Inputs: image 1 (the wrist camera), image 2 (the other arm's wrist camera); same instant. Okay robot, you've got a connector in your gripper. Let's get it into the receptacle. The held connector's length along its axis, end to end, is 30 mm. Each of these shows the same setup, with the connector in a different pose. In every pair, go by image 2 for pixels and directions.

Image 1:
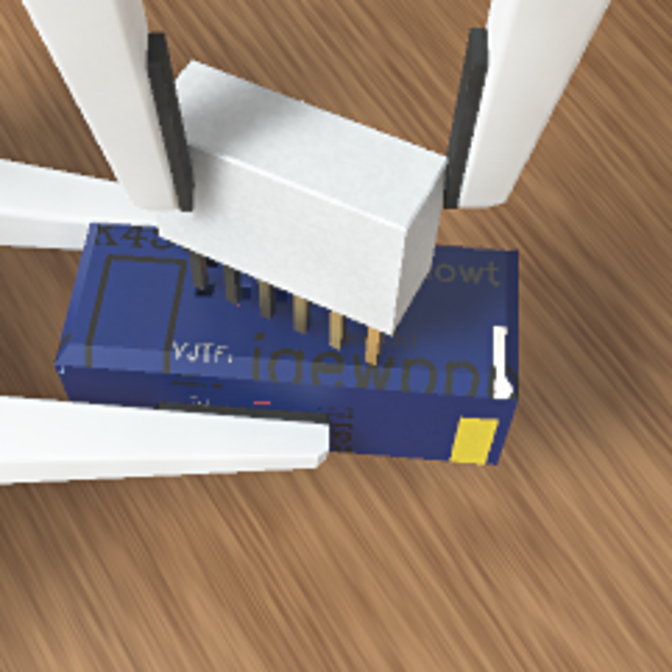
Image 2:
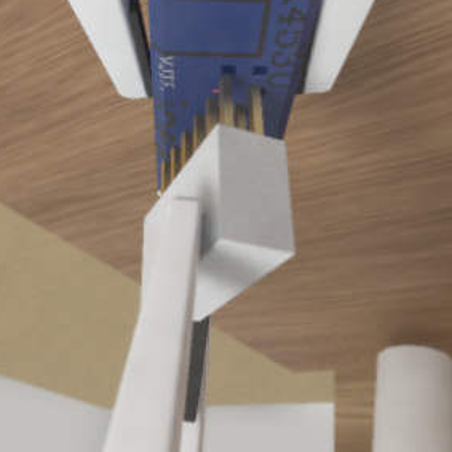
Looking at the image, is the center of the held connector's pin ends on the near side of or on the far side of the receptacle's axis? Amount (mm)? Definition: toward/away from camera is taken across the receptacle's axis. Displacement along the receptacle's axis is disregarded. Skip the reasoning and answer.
near side, 0.6 mm
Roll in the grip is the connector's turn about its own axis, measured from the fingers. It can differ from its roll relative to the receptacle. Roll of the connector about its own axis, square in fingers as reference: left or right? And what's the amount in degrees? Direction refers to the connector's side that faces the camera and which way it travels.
right, 27.5°
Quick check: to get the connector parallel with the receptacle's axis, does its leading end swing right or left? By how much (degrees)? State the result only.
left, 0.1°
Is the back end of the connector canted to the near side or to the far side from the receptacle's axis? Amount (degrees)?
far side, 1.1°
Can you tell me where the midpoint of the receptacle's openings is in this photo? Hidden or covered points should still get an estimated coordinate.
(237, 122)

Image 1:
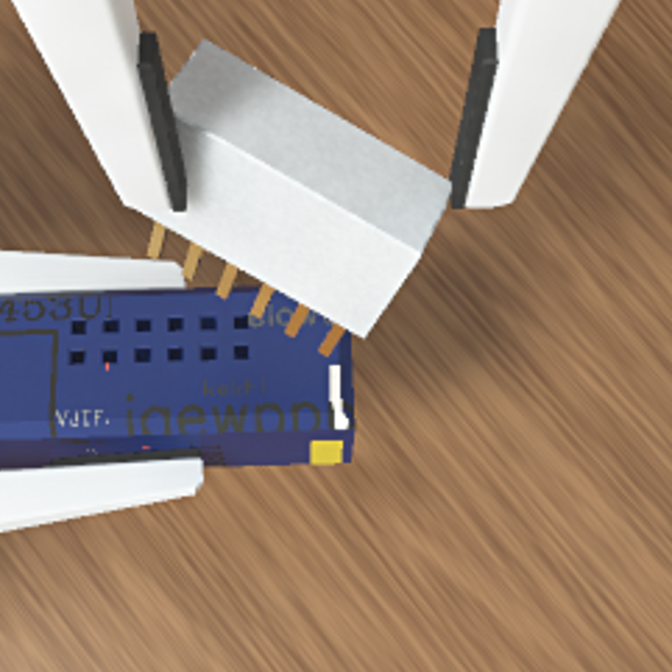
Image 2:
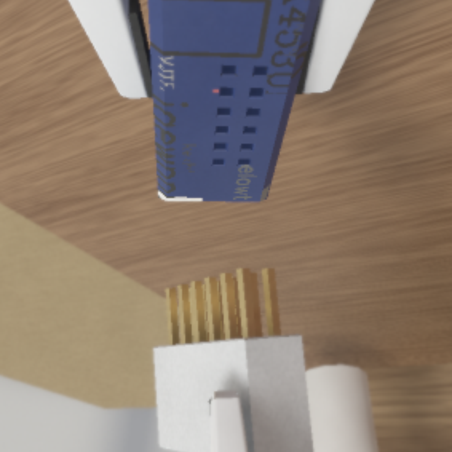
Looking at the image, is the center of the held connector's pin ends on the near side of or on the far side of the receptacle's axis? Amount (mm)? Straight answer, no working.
far side, 14.9 mm
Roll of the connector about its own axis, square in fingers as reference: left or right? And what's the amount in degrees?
right, 25.2°
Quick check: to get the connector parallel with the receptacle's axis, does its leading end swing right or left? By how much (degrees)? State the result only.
right, 2.9°
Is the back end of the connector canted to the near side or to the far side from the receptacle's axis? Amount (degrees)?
far side, 16.7°
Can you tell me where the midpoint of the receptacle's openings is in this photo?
(237, 122)

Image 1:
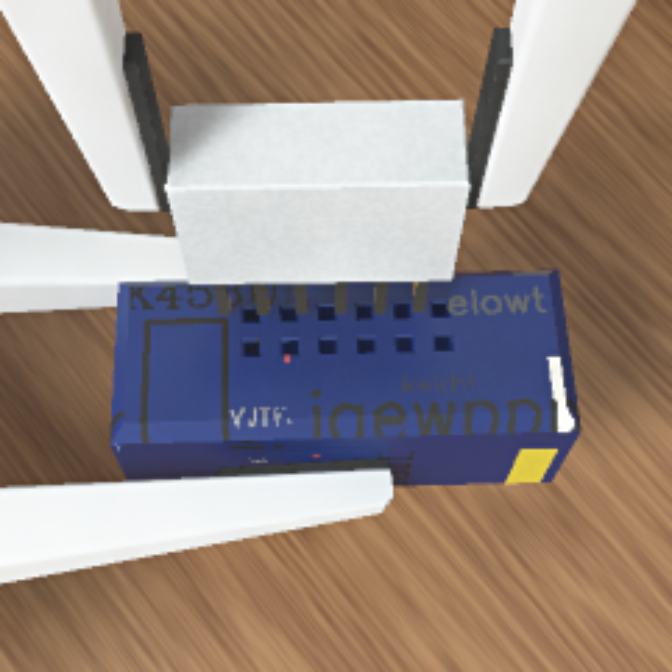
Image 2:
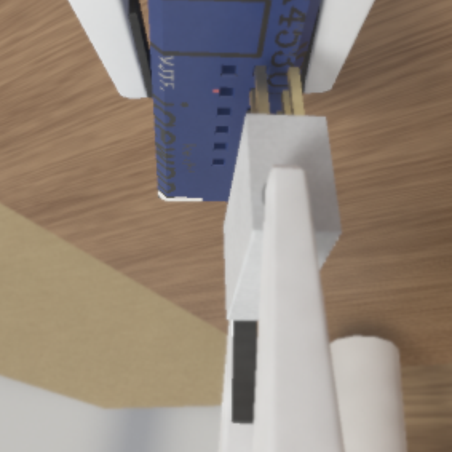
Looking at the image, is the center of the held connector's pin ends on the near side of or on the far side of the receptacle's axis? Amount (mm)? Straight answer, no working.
near side, 2.7 mm
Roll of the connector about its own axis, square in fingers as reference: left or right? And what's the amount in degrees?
0.0°
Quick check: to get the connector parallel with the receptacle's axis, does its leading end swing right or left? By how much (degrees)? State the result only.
right, 0.1°
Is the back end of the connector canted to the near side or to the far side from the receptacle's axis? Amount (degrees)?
near side, 0.9°
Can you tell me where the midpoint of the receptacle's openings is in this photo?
(237, 122)

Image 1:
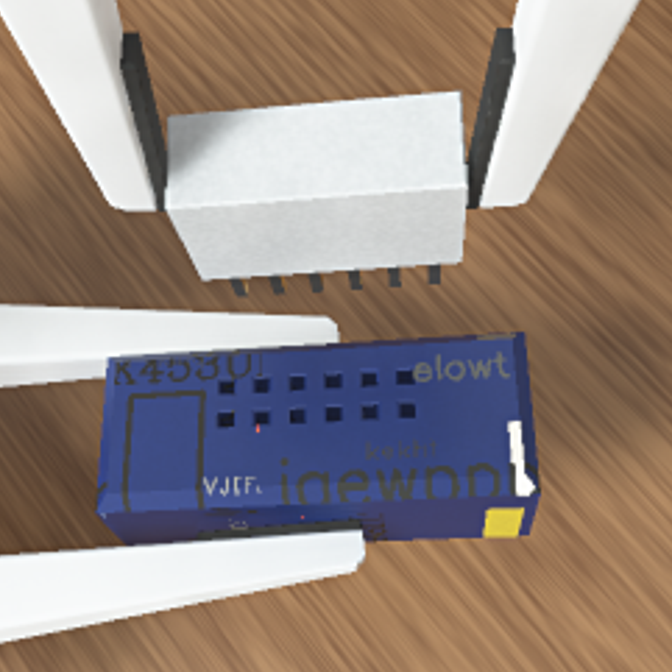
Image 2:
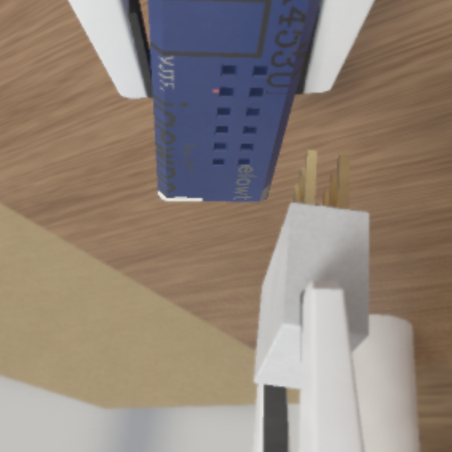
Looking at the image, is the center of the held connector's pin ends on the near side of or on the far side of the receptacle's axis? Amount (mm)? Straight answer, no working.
far side, 6.7 mm
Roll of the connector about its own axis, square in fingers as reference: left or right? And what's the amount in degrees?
left, 1.1°
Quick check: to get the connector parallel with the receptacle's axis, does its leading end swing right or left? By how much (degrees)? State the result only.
left, 7.9°
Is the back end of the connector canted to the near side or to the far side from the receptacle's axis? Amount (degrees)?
near side, 1.5°
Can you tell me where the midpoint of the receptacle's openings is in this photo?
(237, 122)

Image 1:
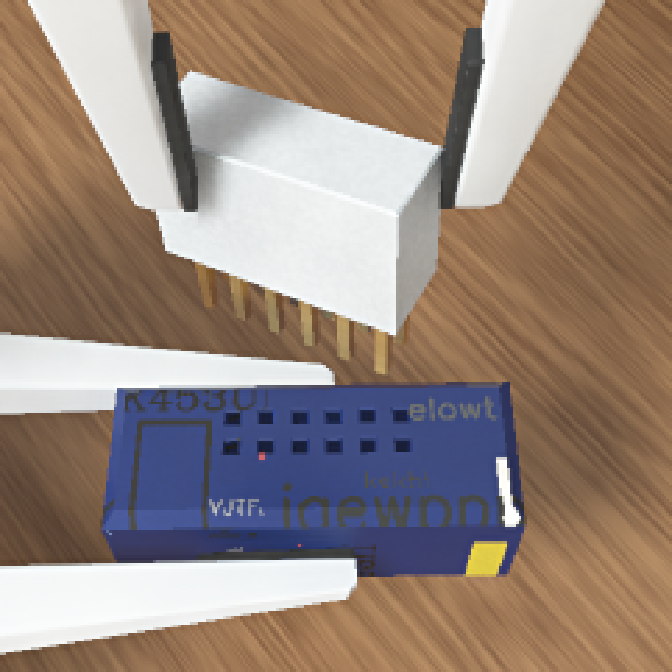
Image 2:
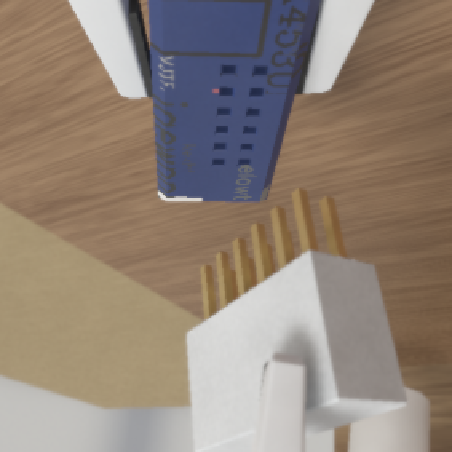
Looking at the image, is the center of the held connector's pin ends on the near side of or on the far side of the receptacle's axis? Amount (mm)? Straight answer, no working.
near side, 0.8 mm
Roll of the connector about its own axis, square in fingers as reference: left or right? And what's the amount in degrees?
right, 28.5°
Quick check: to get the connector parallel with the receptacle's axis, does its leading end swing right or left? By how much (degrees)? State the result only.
right, 4.0°
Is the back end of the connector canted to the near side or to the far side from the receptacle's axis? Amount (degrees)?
near side, 1.3°
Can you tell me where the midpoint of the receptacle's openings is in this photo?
(237, 122)
